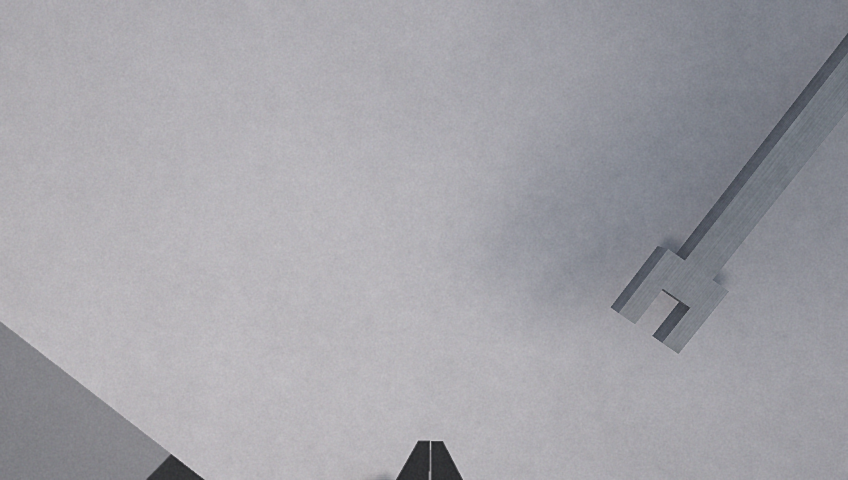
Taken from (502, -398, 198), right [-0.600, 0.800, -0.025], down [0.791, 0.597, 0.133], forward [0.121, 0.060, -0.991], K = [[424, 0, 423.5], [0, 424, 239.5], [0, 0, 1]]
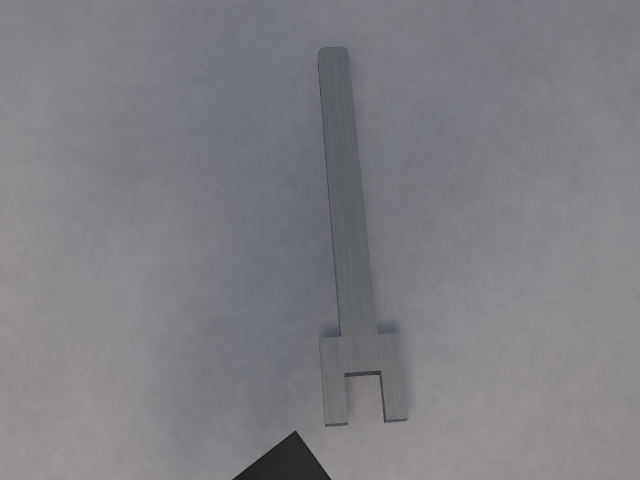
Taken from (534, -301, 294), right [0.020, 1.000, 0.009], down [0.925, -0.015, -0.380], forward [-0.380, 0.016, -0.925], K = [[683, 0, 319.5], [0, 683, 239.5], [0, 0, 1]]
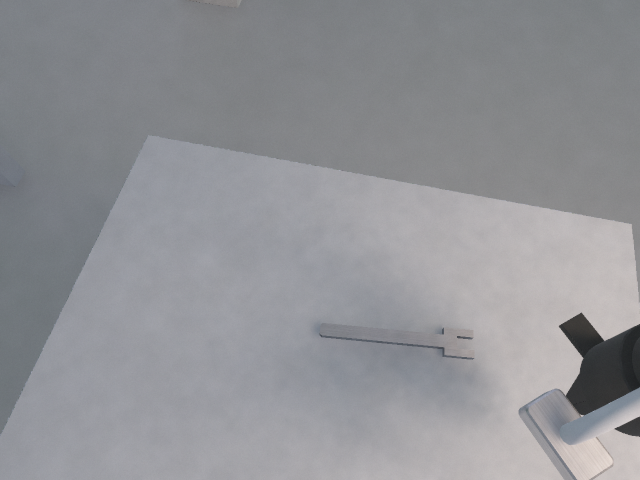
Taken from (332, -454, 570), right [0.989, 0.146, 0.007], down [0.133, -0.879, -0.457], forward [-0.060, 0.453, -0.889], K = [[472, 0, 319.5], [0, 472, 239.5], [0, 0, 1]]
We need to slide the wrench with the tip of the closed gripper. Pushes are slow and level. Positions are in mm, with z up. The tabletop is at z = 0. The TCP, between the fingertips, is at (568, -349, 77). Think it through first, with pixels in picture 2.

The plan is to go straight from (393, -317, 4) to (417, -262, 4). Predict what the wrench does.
Center of mass: (349, 234)
Path: (274, 195) to (395, 241)
Looking along the push, its line passes 5 mm left of the center of mass.
Pushing on the left turns it clockwise.
Answer: It slides, and turns clockwise by about 20° (seen from above).
